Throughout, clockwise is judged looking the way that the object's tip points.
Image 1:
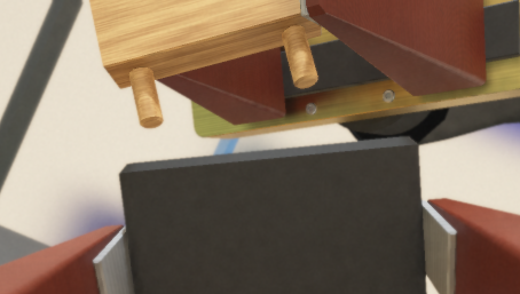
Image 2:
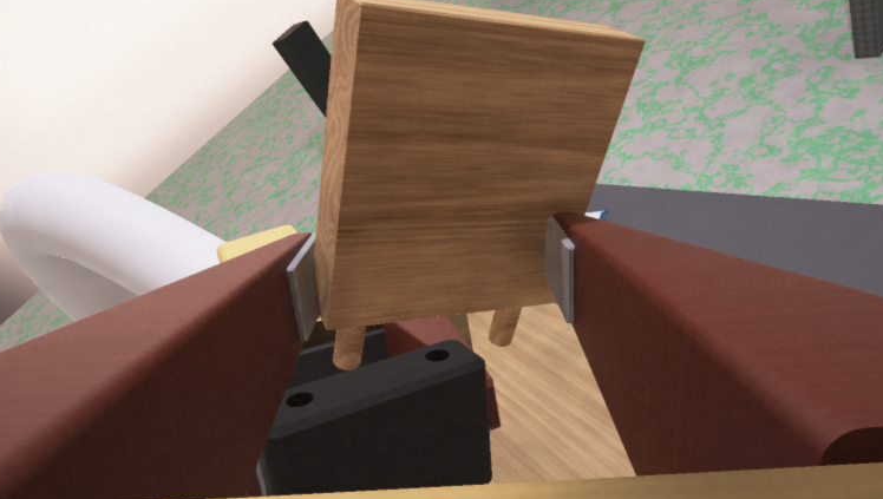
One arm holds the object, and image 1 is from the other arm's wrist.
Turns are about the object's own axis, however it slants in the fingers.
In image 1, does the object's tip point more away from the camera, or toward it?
Toward
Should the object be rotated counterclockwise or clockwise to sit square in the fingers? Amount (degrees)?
Clockwise, 24 degrees
